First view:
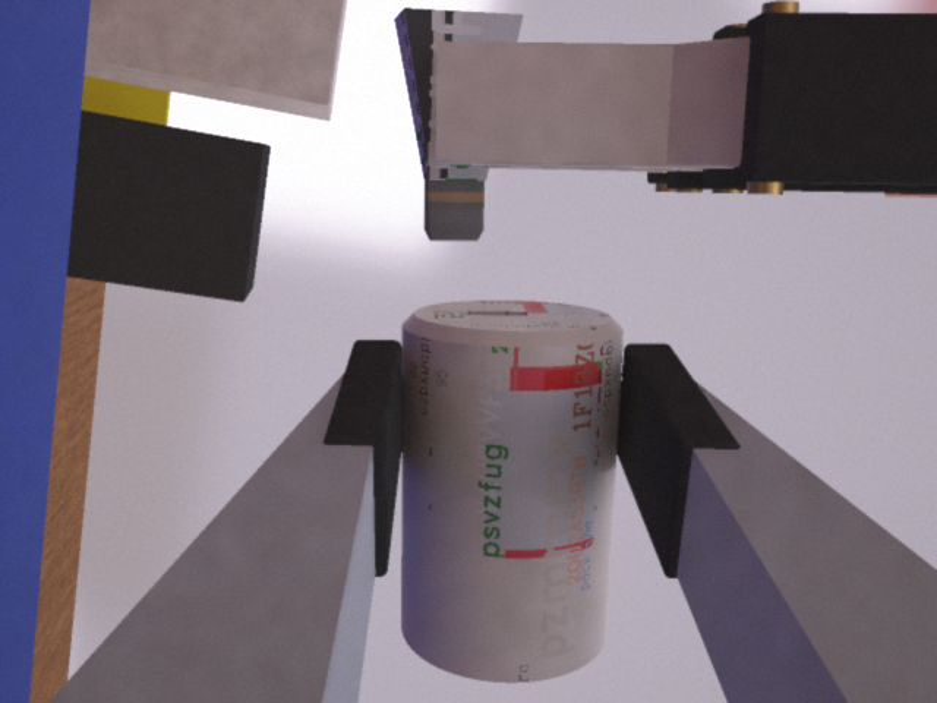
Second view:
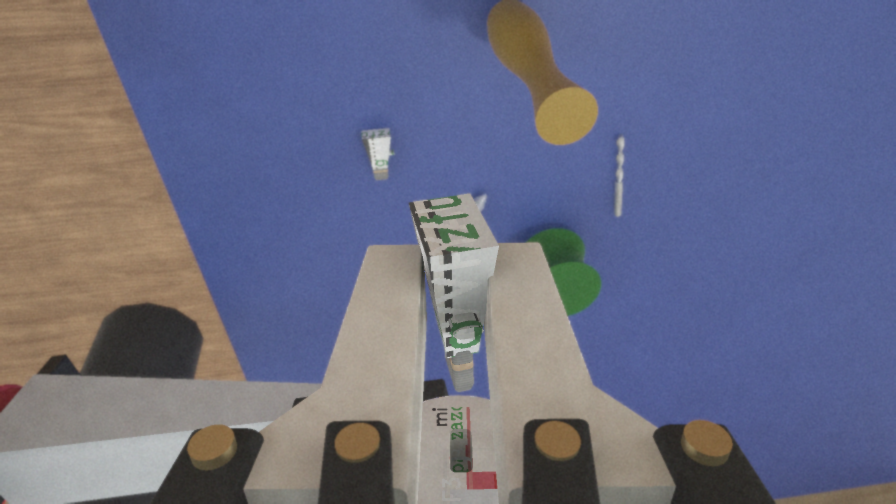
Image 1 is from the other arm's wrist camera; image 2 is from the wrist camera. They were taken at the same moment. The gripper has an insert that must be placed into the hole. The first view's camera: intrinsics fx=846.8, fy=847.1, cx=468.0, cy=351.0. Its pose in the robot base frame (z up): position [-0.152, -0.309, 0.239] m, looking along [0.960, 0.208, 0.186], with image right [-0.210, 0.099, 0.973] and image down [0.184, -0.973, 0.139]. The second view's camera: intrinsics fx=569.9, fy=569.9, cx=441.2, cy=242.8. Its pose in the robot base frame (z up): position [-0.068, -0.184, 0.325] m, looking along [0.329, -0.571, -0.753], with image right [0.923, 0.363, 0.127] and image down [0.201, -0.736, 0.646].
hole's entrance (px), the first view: (497, 313)
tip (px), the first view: (453, 240)
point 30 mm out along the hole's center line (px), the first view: (502, 124)
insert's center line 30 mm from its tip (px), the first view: (456, 43)
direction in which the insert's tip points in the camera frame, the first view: [-0.02, 0.97, 0.22]
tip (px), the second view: (459, 376)
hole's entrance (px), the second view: (461, 449)
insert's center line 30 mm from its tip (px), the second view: (451, 242)
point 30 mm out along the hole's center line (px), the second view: (457, 328)
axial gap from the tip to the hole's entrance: 11.8 mm
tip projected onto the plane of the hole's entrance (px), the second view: (460, 418)
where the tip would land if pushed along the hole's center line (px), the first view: (452, 312)
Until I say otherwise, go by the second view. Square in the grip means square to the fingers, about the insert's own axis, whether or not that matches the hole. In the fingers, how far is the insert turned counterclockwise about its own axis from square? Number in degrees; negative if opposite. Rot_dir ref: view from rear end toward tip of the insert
+12.0
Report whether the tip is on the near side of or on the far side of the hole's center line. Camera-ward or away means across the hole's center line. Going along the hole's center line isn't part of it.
far side
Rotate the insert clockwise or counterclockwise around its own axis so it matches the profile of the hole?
clockwise
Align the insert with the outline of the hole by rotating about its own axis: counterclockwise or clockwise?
clockwise
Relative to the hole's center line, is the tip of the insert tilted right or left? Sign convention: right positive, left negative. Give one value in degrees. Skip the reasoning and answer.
+1.5
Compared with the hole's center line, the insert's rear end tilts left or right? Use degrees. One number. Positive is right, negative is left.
-1.5
